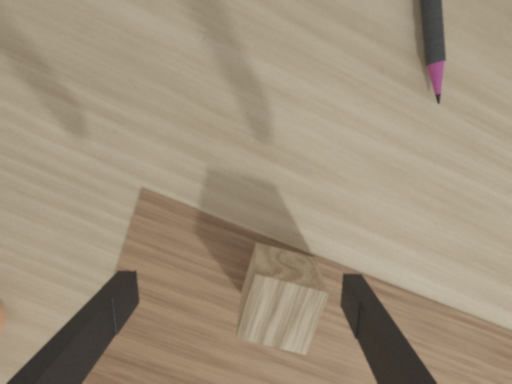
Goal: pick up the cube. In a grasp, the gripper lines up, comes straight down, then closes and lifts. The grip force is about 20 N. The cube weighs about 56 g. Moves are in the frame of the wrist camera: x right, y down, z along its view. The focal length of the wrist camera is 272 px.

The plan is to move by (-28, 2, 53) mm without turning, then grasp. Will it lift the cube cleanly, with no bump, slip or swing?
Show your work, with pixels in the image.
Open fingertips: (131, 263) and (278, 264)
Their height above the table: 12 mm
Way in: a finger hits the cube at (282, 306).
Answer: No.

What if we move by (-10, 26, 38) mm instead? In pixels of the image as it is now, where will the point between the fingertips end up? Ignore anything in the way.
(227, 307)

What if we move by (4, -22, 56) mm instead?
(250, 230)
